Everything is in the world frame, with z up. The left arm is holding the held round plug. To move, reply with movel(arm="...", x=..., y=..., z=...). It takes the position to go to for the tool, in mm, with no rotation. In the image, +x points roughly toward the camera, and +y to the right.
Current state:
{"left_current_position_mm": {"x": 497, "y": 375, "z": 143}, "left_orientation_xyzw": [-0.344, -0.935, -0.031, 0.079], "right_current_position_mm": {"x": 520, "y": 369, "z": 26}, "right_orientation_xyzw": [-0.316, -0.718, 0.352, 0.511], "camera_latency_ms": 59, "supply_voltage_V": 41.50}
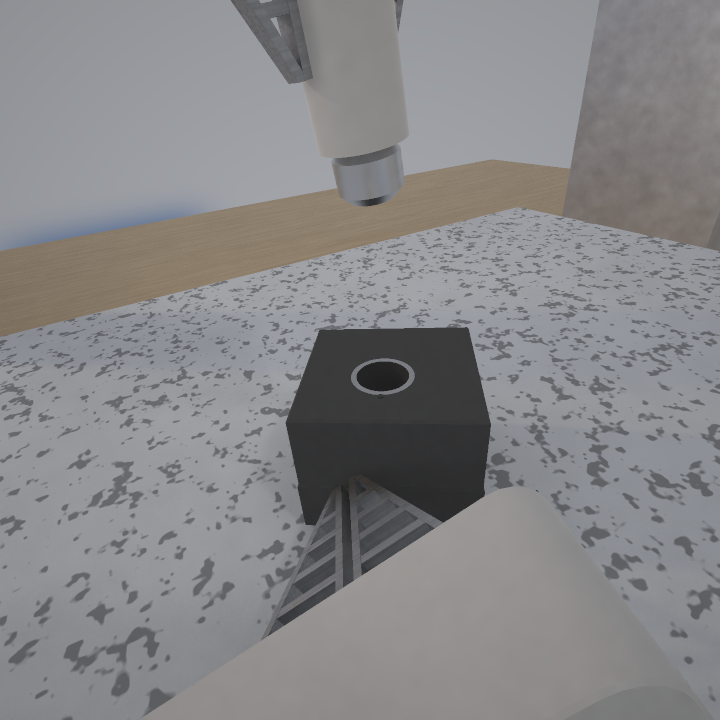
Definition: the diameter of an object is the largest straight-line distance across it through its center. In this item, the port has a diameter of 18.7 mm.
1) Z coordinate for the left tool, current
143
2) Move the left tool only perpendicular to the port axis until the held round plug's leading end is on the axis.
movel(arm="left", x=495, y=375, z=143)
